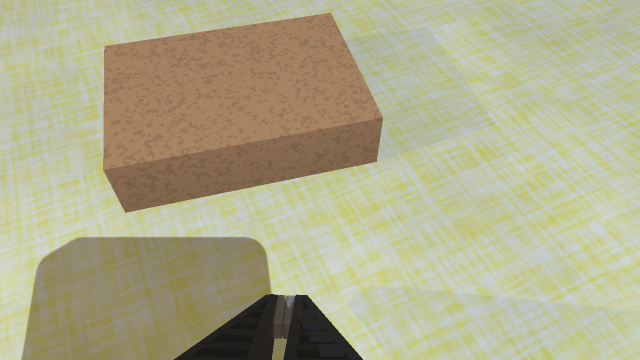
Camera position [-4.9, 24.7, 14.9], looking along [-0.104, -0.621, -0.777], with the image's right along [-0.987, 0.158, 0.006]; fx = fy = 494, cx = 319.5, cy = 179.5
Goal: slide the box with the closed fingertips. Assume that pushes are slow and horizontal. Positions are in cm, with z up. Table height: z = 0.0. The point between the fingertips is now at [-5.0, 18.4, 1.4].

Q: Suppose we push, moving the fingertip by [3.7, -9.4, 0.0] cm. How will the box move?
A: It slides, and turns clockwise by about 35° (seen from above).

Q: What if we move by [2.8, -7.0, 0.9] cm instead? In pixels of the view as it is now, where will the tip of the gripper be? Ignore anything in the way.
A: [186, 122]

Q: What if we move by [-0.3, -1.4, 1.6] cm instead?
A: [290, 232]
